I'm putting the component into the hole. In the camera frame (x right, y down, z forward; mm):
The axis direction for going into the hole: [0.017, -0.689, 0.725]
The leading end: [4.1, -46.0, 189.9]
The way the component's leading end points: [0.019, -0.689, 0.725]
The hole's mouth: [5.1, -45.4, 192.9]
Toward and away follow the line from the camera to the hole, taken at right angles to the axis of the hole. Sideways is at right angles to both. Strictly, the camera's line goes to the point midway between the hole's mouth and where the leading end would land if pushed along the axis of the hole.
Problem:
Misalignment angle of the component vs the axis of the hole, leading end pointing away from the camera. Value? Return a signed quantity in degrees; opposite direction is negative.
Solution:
0.0

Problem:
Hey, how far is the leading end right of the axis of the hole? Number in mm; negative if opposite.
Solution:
-1.0

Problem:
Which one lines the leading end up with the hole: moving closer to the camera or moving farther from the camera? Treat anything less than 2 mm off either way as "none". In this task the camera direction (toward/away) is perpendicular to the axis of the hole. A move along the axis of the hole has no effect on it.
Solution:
farther
